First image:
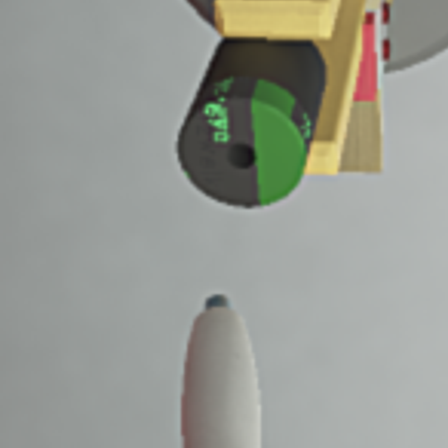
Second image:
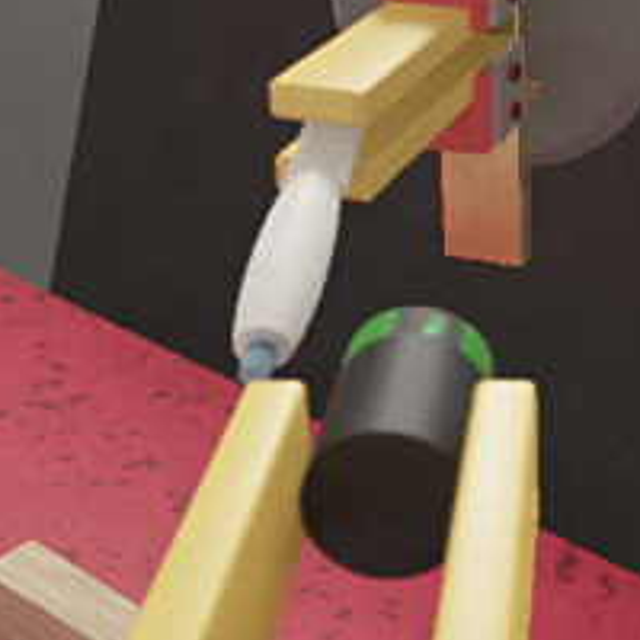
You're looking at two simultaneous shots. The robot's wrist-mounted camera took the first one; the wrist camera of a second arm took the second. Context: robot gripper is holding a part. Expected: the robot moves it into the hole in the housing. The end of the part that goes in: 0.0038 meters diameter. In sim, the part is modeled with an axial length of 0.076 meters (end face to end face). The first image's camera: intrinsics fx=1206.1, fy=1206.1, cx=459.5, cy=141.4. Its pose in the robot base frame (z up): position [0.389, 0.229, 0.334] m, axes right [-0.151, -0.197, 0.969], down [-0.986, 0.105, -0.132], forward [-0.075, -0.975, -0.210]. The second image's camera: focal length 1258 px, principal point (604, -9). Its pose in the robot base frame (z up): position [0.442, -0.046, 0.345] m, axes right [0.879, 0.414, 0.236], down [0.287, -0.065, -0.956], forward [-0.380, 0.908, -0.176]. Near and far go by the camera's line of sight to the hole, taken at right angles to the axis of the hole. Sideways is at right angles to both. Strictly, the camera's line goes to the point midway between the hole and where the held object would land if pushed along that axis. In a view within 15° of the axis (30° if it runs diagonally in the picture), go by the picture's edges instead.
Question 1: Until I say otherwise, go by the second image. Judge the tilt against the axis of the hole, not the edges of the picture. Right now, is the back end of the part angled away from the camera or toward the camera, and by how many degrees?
Toward the camera, 11.2 degrees

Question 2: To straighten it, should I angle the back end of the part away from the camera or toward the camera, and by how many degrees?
Away from the camera, 11.2 degrees

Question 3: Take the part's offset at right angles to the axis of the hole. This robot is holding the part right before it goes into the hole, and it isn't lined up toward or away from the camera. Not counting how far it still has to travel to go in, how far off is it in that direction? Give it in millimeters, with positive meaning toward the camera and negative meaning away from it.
-11.5 mm

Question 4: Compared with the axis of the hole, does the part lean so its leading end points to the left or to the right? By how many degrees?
4.8 degrees right
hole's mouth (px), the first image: (241, 155)
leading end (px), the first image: (217, 304)
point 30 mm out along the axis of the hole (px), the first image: (194, 295)
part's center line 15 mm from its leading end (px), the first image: (219, 377)
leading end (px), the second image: (253, 376)
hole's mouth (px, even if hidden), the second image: (419, 371)
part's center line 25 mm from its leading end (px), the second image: (295, 245)
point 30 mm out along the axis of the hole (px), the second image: (450, 252)
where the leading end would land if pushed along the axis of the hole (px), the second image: (241, 402)
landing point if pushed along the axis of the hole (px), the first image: (224, 281)

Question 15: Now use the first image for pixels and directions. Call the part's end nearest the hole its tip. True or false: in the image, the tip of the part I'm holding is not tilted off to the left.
False

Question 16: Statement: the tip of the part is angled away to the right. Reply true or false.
false
